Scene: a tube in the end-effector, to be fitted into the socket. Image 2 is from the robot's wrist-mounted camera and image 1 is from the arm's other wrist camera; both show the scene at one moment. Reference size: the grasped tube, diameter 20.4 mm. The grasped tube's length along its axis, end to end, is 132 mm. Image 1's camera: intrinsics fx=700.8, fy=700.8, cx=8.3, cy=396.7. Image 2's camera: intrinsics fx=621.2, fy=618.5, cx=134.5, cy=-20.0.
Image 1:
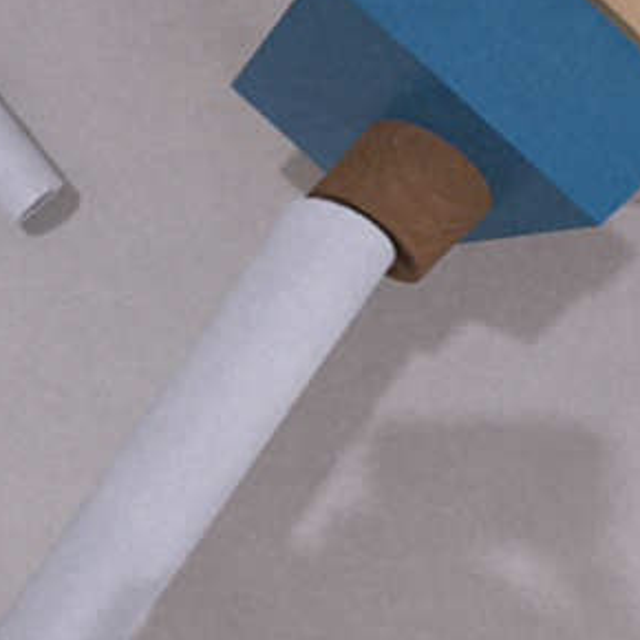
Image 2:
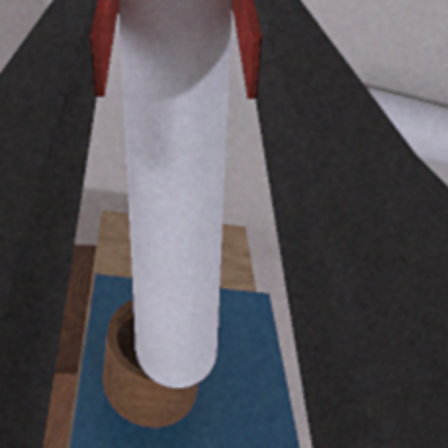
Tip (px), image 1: (338, 234)
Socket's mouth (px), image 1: (361, 237)
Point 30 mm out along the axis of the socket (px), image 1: (247, 356)
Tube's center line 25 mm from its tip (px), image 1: (259, 347)
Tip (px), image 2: (176, 345)
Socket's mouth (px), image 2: (156, 335)
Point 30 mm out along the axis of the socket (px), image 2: (168, 244)
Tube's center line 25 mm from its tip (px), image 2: (176, 281)
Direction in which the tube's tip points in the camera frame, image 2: [0.03, 0.89, 0.46]
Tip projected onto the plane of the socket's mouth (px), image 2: (174, 357)
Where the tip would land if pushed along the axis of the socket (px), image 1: (354, 217)
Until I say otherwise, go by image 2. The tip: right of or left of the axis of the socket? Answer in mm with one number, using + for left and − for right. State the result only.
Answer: -5.5
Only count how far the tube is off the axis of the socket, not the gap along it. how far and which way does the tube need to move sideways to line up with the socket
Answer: 5.5 mm left
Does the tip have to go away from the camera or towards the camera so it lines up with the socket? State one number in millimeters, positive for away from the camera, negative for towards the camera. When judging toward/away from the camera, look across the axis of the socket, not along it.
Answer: +5.3
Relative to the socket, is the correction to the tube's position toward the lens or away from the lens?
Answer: Away from the lens
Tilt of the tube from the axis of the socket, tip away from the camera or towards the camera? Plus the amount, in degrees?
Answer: 10.2 degrees away
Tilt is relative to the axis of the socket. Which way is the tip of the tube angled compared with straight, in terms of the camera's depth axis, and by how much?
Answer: Away from the camera, 10.2°
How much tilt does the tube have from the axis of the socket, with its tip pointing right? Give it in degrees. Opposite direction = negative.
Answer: +5.5
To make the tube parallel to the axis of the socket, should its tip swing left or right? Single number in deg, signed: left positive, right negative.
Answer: +5.5
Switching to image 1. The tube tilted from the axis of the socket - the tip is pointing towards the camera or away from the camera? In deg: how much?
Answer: 7.8 degrees away
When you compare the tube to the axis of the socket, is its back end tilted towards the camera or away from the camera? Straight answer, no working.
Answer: Towards
